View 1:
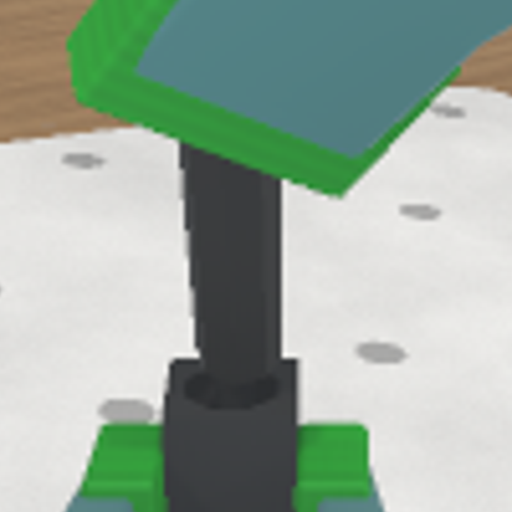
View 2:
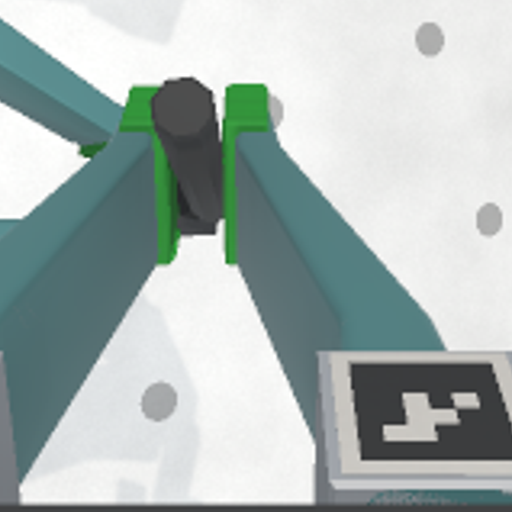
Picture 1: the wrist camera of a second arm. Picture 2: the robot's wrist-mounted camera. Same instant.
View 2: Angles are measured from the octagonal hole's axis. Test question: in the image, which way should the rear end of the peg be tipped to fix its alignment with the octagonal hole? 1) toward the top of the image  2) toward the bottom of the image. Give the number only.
2
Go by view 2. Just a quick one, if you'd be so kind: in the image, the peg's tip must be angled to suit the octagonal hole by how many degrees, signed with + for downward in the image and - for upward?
-8.6°
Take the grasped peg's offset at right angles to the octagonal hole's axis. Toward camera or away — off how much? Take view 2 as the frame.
2.5 mm away from the camera.
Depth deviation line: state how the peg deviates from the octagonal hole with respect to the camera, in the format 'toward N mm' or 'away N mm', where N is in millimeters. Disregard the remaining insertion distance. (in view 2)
away 2.5 mm
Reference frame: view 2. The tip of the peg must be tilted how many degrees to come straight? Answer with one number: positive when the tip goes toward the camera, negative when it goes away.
+26.7°
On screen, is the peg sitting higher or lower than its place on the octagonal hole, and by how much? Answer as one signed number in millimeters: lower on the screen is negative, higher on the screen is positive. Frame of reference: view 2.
-1.6 mm
